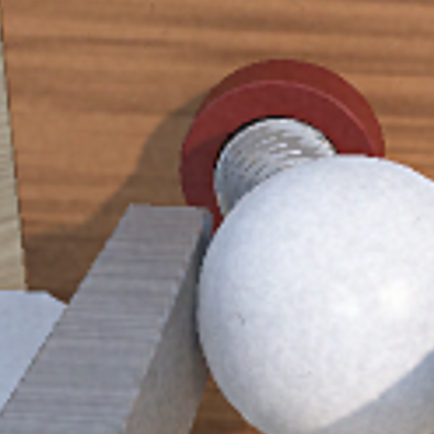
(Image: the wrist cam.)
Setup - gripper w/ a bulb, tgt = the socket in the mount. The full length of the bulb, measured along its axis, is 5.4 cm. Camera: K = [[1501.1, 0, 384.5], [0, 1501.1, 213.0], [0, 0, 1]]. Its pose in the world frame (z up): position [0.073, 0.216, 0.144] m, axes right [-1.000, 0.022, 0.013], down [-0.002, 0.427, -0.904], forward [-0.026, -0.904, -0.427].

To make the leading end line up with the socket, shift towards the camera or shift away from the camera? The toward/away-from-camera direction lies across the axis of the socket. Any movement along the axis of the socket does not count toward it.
Away
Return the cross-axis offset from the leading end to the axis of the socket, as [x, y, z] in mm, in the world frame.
[0.1, 0.0, -2.7]
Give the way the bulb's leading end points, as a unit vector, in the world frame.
[0.26, -0.97, 0.00]
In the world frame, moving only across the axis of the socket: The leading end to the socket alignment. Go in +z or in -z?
-z
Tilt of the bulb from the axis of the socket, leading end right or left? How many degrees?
Left, 19 degrees
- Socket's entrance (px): (279, 177)
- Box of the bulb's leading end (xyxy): [217, 120, 330, 227]
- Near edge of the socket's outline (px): (298, 119)
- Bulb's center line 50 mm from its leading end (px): (380, 363)
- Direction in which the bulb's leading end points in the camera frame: [-0.28, -0.41, 0.87]
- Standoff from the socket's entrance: 5 mm
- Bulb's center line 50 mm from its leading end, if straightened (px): (210, 371)
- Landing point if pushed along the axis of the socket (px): (279, 158)
